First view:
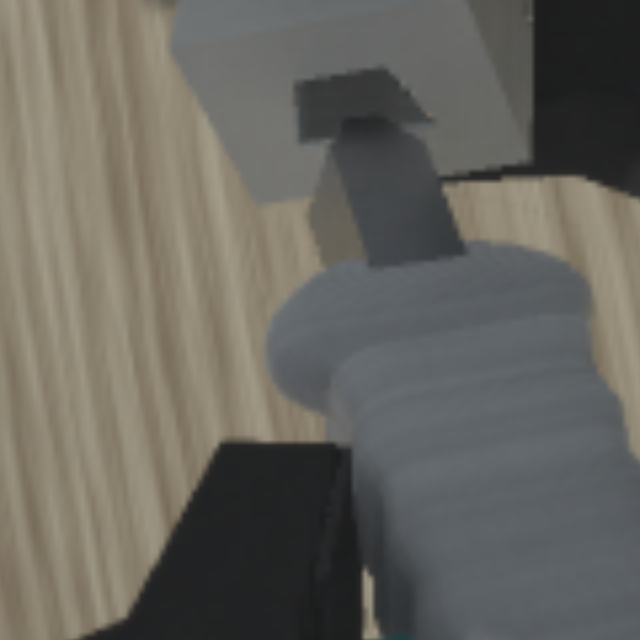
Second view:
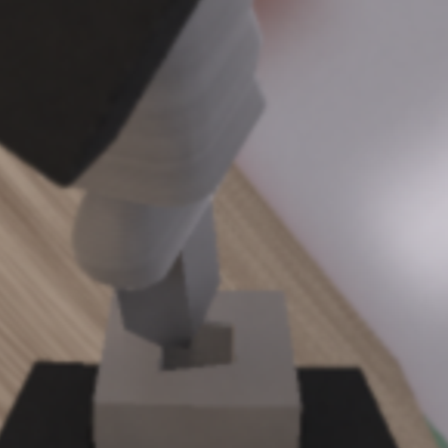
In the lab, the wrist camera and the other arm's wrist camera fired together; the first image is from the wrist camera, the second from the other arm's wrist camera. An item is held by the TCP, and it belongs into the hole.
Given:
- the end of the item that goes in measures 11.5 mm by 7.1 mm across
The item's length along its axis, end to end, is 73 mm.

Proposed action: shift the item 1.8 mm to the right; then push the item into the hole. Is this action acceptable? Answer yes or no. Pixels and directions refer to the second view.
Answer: No. Swing the item's rear end 6° to the right and 18° further from the camera, pivoting on its tip. Turn it 23° anticlockwise, as seen from its rear end. Then make that move, and push it straight in.
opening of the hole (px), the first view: (353, 107)
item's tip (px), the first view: (359, 128)
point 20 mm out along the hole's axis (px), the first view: (334, 296)
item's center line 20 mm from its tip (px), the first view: (424, 313)
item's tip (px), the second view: (181, 335)
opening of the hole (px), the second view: (198, 342)
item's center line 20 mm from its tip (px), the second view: (161, 198)
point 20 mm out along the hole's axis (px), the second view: (201, 175)
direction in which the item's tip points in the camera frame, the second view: [0.06, 0.87, 0.48]
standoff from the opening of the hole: 0.9 mm
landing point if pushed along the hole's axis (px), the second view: (181, 341)
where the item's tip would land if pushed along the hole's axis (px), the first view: (359, 121)

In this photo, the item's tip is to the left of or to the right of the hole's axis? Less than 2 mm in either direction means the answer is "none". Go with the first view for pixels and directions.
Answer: none

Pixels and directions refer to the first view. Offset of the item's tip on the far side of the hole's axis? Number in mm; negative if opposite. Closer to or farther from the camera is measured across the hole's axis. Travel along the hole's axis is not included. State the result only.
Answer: 1.7

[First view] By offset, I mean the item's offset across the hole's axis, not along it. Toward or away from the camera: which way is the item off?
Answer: Away from the camera

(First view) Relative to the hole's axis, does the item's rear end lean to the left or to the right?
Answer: right
